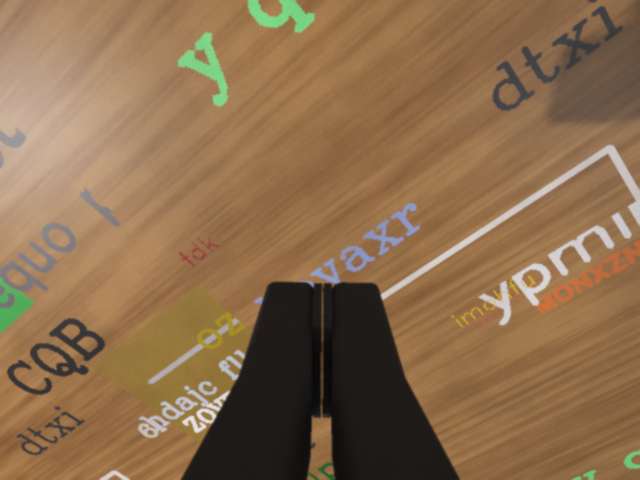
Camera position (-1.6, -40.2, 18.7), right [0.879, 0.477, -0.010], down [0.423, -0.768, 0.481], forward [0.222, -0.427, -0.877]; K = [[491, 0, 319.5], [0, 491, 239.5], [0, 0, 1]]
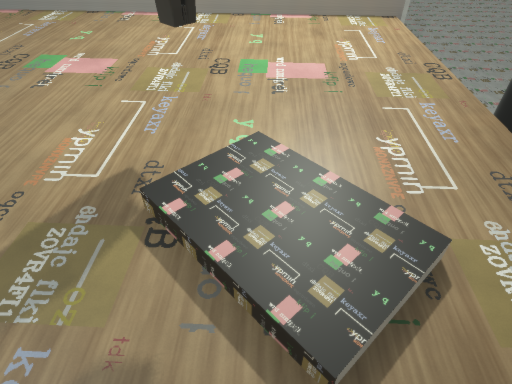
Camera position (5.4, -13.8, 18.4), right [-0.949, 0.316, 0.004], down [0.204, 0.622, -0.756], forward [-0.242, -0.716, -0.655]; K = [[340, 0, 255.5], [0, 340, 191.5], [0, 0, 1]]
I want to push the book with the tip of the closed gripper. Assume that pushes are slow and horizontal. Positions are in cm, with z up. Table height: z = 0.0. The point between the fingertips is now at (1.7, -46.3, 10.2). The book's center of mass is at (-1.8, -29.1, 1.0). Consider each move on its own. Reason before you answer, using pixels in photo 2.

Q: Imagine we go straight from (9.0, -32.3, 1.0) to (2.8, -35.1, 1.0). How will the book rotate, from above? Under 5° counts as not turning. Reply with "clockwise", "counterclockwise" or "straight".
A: Center of mass: (282, 221)
Path: (122, 225) to (201, 183)
Looking along the push, its line passes 7.4 cm left of the center of mass.
Pushing on the left turns it clockwise.
Answer: clockwise

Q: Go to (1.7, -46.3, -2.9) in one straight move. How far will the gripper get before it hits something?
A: Path of the gripper's tip: (178, 22) to (195, 148)
Height above the table: 10.2 cm to -2.9 cm
After 10.2 cm, a finger hits the table at (184, 122).
Answer: About 10.2 cm

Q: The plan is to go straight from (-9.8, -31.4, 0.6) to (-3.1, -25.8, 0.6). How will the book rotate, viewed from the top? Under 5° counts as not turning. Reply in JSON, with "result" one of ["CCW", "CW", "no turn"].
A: Center of mass: (282, 221)
Path: (362, 183) to (319, 255)
Looking along the push, its line passes 3.4 cm left of the center of mass.
Pushing on the left turns it clockwise.
Answer: {"result": "CW"}

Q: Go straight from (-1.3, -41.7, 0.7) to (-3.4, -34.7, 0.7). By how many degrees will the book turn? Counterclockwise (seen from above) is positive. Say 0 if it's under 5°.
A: Center of mass: (282, 221)
Path: (229, 137) to (276, 175)
Looking along the push, its line passes 3.2 cm left of the center of mass.
Pushing on the left turns it clockwise.
Answer: -9
